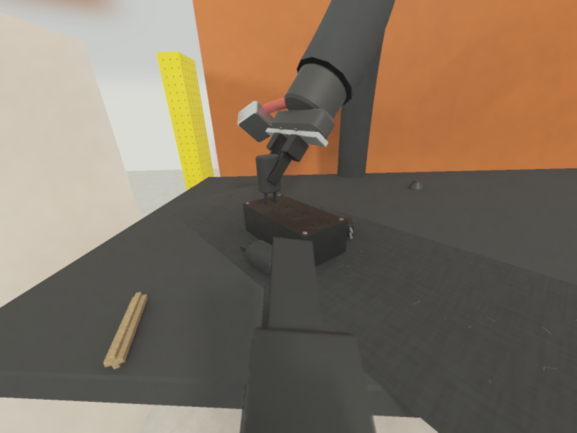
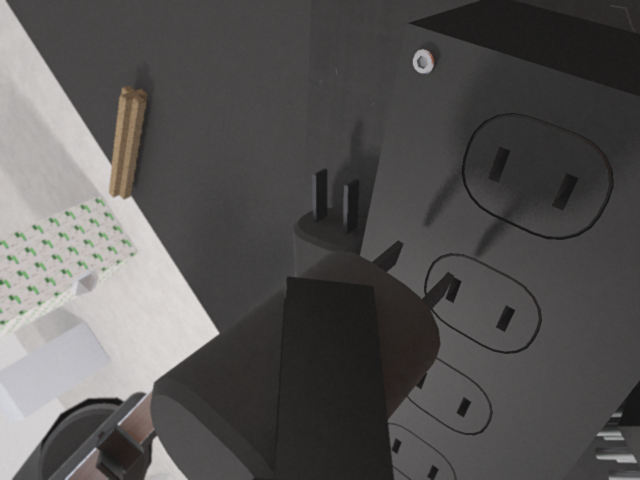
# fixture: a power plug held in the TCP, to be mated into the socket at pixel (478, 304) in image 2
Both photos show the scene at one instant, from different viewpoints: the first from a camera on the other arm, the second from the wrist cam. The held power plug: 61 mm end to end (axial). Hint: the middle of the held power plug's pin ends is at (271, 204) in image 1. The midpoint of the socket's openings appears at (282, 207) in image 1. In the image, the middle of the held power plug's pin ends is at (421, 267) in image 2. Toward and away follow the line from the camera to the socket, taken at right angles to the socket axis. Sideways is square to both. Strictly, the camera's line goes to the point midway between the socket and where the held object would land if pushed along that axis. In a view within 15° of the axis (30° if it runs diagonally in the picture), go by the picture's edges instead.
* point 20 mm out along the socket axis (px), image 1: (281, 193)
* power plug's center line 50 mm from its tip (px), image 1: (268, 165)
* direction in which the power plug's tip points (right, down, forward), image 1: [0.04, 0.91, 0.41]
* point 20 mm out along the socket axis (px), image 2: (436, 355)
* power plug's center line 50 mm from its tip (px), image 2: (263, 417)
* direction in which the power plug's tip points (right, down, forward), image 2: [0.62, -0.43, 0.66]
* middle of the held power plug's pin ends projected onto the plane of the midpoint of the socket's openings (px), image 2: (435, 253)
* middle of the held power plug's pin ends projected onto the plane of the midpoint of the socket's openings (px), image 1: (271, 208)

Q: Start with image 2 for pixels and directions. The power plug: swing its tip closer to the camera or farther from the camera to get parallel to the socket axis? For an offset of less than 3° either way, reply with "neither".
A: neither

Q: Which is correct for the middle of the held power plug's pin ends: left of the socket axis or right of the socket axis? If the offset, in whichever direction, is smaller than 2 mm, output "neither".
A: left

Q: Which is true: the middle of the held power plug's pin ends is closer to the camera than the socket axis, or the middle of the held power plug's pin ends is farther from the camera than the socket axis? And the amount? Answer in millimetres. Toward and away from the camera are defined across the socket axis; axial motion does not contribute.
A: closer, 3 mm

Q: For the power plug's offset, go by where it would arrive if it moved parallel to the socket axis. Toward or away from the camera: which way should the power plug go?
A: Away from the camera

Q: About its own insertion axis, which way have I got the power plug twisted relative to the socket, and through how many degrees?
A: Clockwise, through 5.2 degrees.

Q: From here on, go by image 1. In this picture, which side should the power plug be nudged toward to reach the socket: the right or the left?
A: It should be nudged toward the right.
